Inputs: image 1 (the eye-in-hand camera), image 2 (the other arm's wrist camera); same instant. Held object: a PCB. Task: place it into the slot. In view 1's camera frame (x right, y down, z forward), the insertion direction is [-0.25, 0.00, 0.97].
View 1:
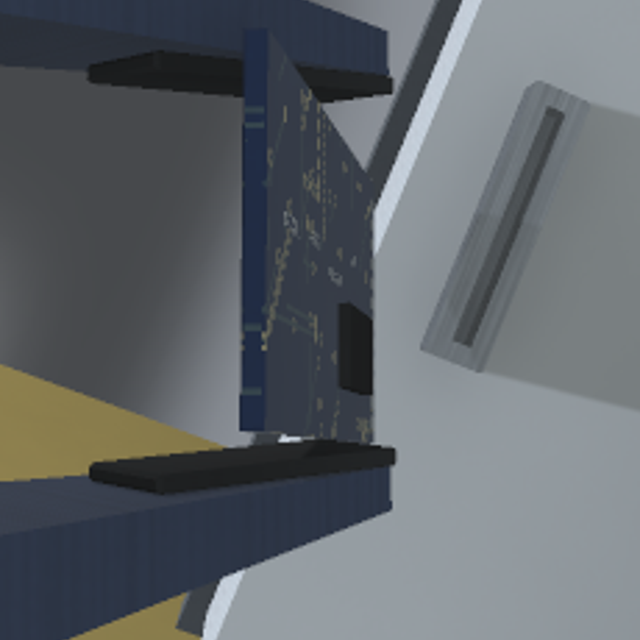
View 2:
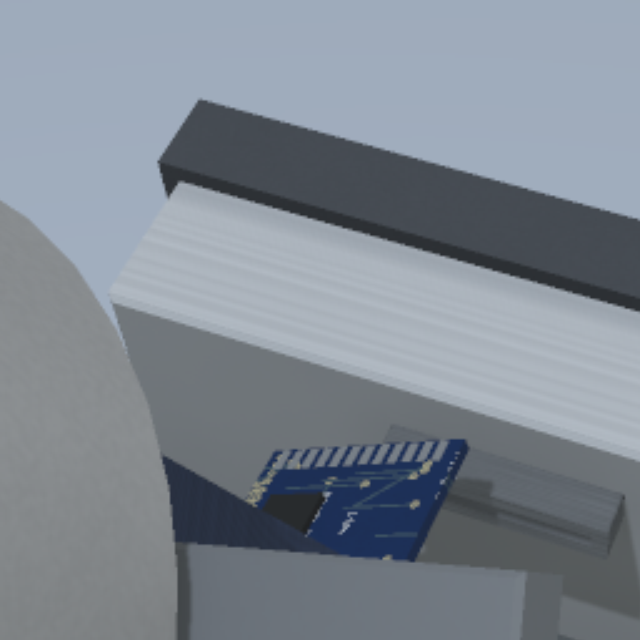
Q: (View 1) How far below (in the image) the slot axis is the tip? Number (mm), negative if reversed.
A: 9.1
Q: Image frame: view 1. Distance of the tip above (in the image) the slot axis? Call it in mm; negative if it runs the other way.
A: -9.1
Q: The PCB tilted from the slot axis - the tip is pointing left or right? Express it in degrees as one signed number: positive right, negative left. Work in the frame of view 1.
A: 10.9
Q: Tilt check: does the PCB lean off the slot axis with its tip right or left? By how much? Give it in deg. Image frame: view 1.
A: Right, 10.9 deg
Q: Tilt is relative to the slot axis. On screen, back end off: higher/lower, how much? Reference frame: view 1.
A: Higher, 7.8°
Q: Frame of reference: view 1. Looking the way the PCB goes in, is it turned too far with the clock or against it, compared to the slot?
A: Against it
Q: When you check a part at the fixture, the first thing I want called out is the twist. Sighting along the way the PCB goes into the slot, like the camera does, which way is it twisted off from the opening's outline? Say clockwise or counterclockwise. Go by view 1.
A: counterclockwise
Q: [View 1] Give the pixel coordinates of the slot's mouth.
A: (509, 225)
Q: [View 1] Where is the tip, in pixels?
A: (366, 312)
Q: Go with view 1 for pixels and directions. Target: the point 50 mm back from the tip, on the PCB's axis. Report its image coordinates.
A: (272, 239)
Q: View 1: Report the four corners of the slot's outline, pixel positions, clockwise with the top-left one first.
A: (547, 105), (566, 113), (471, 347), (451, 340)
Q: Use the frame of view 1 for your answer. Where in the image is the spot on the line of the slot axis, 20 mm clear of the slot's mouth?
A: (542, 221)
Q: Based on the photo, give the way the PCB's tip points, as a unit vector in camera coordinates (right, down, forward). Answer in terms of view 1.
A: [-0.05, 0.14, 0.99]
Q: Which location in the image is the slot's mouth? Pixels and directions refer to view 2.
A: (489, 510)
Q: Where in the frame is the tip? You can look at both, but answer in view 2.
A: (370, 448)
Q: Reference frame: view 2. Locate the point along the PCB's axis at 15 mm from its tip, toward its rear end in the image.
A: (325, 531)
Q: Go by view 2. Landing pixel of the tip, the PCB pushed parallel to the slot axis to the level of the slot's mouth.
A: (380, 429)
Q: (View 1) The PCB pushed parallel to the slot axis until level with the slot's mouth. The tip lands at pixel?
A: (365, 311)
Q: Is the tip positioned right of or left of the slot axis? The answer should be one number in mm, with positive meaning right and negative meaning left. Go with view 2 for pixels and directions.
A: -16.6
